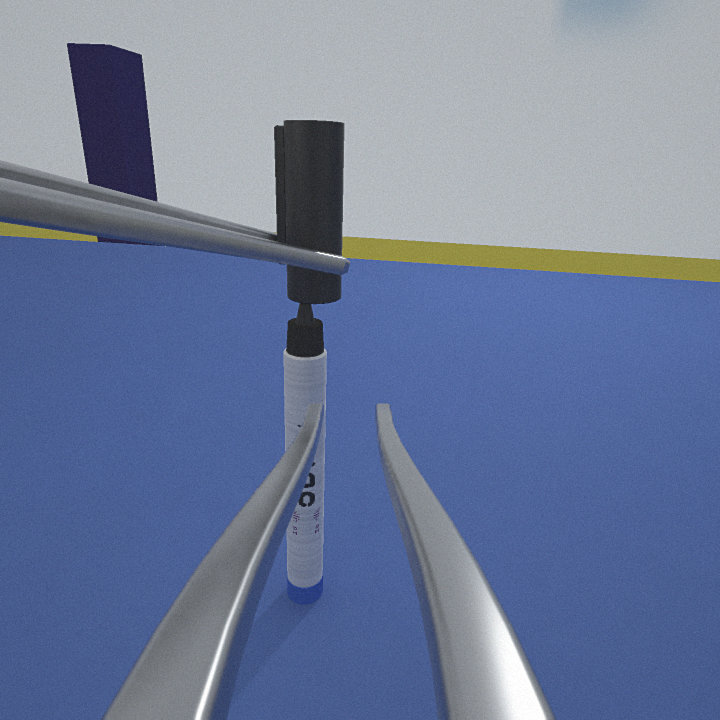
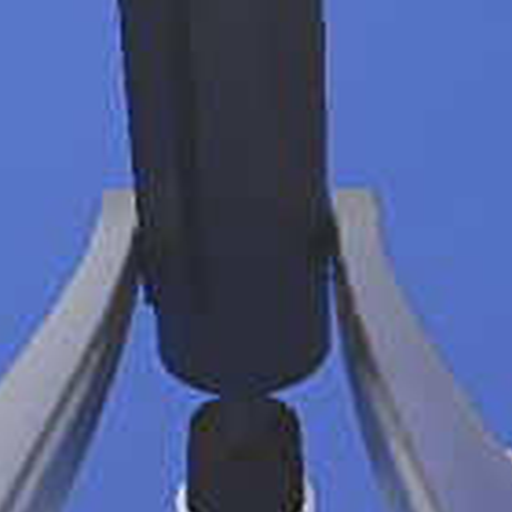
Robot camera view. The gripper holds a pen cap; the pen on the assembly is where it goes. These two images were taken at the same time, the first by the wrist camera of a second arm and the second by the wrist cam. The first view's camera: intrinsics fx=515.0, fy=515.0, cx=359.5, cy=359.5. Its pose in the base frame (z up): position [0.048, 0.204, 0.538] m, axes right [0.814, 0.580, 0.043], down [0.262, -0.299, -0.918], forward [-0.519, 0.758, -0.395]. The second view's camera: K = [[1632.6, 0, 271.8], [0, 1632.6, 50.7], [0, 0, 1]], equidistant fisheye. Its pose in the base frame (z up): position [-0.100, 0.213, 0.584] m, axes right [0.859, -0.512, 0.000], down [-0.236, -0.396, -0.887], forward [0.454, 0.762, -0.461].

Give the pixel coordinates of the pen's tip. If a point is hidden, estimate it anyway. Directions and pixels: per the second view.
(243, 377)
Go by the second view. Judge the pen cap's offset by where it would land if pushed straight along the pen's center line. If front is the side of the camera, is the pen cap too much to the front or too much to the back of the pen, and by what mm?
Too much to the back, 3 mm.
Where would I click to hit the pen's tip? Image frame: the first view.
(305, 303)
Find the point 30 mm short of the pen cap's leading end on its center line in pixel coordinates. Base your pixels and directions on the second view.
(227, 40)
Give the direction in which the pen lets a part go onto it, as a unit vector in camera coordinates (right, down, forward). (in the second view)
[0.00, 0.89, 0.46]
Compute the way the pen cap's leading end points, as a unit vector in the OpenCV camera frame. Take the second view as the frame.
[0.04, 0.89, 0.46]
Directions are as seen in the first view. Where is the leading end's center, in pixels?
(314, 297)
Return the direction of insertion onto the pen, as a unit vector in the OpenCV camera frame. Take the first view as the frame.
[-0.04, 0.92, 0.40]
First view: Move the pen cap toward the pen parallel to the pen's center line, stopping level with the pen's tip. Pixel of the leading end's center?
(314, 302)
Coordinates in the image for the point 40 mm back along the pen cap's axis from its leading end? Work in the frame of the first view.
(314, 144)
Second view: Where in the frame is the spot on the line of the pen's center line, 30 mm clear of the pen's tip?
(240, 74)
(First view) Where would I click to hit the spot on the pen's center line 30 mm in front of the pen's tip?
(305, 192)
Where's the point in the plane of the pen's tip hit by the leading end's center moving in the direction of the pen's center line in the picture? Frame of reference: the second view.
(244, 358)
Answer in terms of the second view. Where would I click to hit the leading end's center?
(244, 344)
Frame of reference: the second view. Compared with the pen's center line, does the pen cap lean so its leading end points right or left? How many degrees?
right, 2°
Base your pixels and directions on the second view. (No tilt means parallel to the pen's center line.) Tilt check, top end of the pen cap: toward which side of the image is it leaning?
Left
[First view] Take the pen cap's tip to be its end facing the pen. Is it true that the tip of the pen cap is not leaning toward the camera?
No
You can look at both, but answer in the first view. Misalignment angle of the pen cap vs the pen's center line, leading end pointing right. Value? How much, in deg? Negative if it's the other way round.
0
